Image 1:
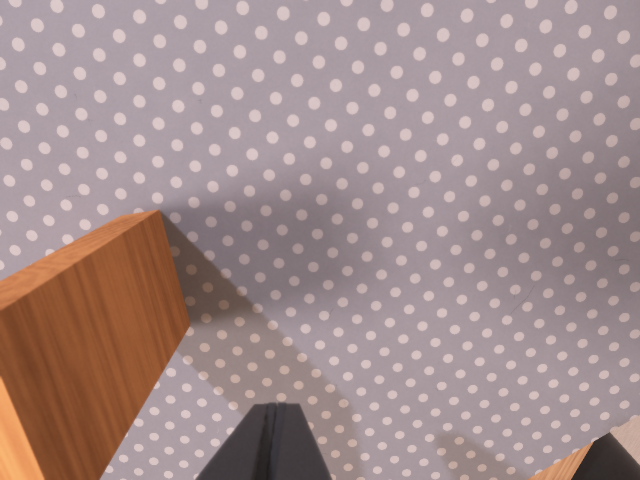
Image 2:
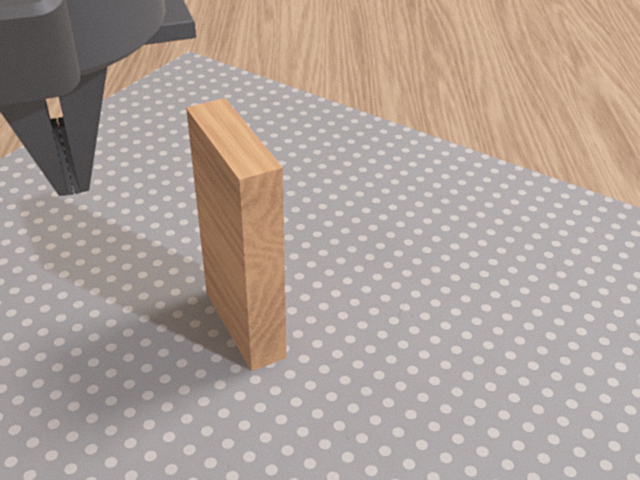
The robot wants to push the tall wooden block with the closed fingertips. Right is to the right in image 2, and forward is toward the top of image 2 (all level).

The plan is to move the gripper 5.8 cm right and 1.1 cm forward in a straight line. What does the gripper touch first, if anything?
The tall wooden block
